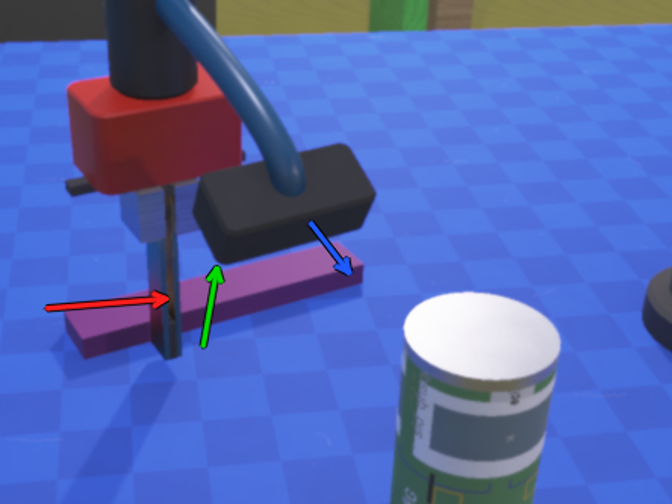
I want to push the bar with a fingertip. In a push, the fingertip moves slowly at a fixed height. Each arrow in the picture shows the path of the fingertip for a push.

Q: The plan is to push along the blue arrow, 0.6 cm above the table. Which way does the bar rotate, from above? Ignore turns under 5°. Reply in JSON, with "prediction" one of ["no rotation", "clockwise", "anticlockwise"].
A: {"prediction": "clockwise"}
